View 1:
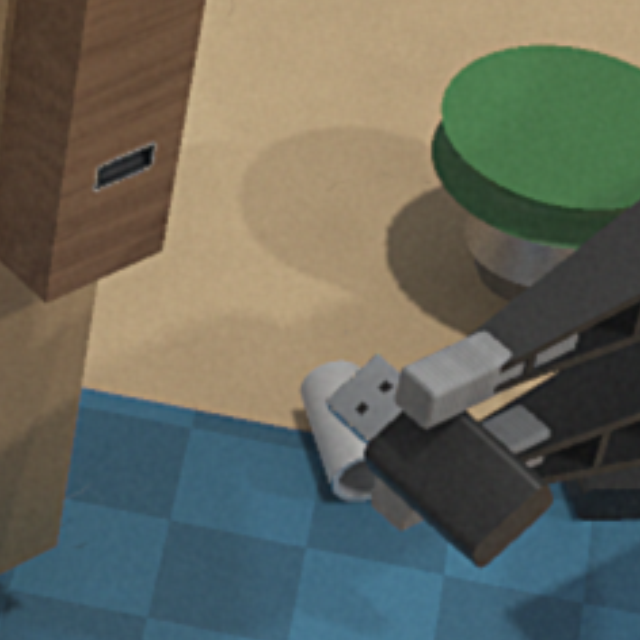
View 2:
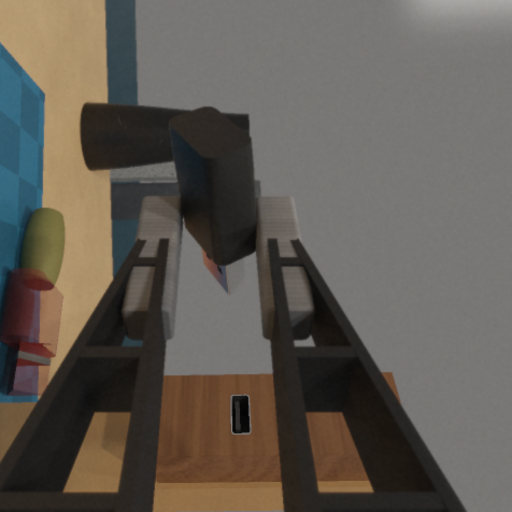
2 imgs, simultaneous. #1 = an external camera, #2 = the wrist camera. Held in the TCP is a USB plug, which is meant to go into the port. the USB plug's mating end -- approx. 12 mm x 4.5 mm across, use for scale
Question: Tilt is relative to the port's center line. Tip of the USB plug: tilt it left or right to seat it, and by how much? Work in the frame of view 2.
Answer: Left by 3°
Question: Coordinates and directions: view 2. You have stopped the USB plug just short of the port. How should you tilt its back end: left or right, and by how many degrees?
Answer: Right, 3°
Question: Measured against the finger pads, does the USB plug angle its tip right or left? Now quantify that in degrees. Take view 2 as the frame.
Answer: right, 5°
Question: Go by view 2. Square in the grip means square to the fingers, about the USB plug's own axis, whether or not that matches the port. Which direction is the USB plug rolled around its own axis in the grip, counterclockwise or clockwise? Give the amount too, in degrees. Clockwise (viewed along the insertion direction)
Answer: counterclockwise, 30°
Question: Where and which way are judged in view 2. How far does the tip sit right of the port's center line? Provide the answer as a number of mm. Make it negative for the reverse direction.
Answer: -3.8
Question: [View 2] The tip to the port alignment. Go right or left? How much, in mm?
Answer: right, 3.8 mm
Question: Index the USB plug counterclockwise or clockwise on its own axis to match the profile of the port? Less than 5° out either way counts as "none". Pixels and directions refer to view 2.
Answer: clockwise
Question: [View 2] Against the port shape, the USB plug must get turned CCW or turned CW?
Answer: CW
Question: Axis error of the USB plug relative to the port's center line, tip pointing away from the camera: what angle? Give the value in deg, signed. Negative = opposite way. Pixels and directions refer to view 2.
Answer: 2
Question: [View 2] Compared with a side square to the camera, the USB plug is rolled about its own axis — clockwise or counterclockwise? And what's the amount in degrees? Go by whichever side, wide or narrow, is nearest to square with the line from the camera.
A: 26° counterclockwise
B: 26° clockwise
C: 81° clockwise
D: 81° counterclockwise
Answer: A
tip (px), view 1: [353, 382]
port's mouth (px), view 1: [124, 166]
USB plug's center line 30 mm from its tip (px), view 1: [477, 494]
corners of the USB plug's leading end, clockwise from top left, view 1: [324, 401], [377, 352], [381, 363], [329, 411]
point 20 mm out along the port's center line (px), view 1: [196, 229]
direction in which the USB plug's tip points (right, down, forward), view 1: [-0.59, -0.66, 0.47]
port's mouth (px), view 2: [240, 413]
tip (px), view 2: [224, 275]
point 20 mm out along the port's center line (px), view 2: [240, 376]
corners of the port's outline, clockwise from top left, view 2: [231, 395], [248, 395], [250, 433], [232, 433]
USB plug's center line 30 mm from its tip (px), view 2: [212, 168]
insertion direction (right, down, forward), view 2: [0.03, 0.75, 0.66]
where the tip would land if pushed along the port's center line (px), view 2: [228, 417]
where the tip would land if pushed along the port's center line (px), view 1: [126, 181]
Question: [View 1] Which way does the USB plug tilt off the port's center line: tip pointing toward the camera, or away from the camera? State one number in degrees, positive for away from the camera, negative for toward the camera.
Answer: -4
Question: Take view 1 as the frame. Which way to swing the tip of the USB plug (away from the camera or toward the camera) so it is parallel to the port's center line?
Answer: away
